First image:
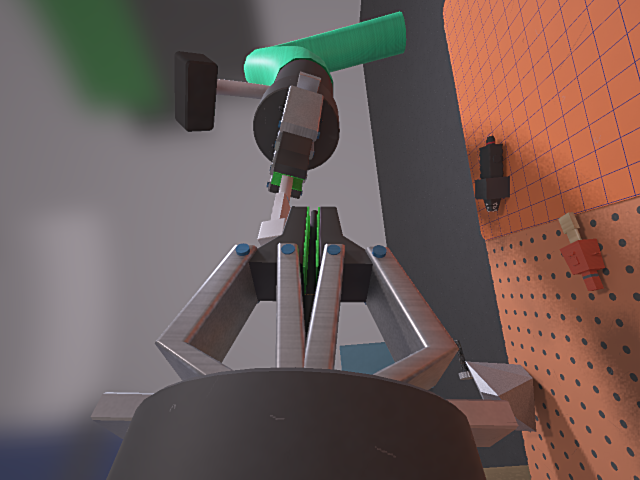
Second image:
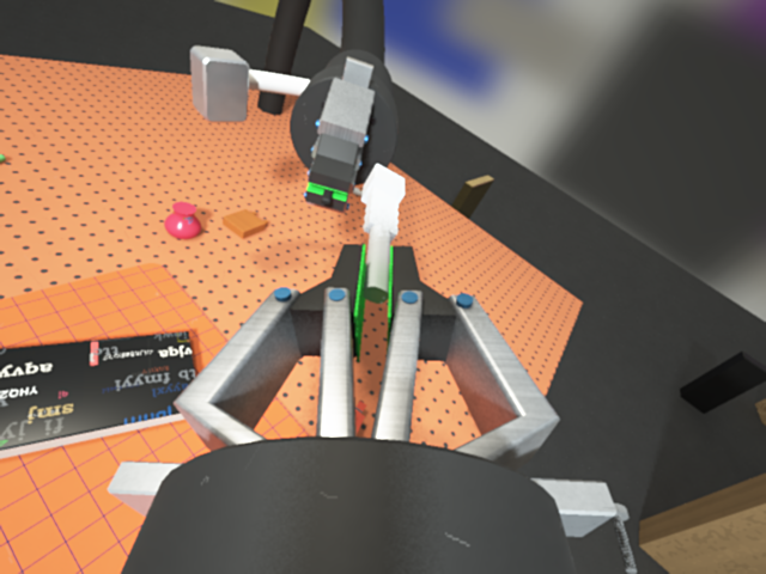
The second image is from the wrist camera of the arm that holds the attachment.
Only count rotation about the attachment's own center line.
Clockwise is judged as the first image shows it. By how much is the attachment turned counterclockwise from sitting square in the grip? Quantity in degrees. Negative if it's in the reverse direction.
29
